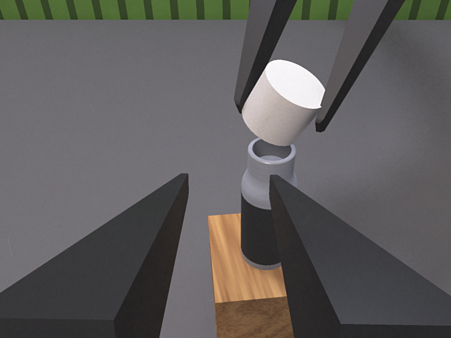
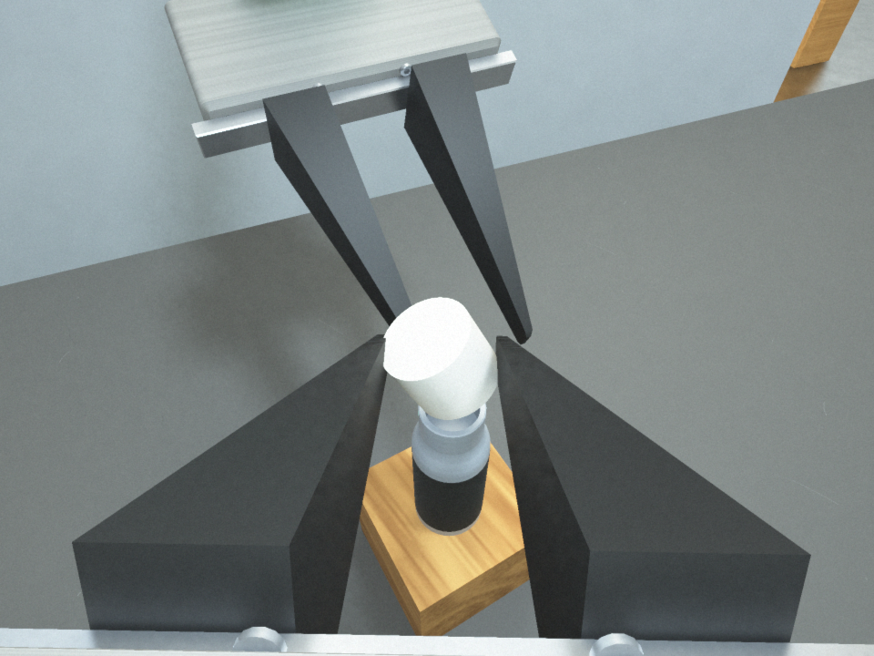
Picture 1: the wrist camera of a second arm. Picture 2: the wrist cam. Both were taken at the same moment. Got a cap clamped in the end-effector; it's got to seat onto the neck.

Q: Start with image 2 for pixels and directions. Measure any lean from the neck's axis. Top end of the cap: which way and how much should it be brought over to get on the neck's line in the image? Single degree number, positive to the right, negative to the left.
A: 25°
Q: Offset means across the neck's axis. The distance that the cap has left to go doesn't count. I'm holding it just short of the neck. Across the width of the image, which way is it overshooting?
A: To the right.
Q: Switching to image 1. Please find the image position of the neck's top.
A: (271, 148)
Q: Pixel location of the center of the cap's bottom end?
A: (270, 122)
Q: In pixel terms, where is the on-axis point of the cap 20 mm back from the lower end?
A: (295, 85)
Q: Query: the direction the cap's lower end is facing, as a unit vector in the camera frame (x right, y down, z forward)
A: [-0.39, 0.60, 0.70]
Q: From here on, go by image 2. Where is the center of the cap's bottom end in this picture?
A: (457, 379)
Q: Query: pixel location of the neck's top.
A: (452, 406)
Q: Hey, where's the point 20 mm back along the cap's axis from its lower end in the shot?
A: (426, 339)
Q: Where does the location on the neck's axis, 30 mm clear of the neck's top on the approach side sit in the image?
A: (454, 343)
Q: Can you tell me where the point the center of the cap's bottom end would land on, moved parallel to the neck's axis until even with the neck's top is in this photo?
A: (456, 405)
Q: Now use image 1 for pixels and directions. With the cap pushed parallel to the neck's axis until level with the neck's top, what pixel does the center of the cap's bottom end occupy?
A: (268, 148)
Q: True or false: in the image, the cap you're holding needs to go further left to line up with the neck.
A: False
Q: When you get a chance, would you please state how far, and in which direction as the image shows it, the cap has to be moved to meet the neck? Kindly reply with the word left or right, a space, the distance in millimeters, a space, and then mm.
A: right 1.3 mm
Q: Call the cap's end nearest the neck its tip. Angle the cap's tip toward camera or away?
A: toward
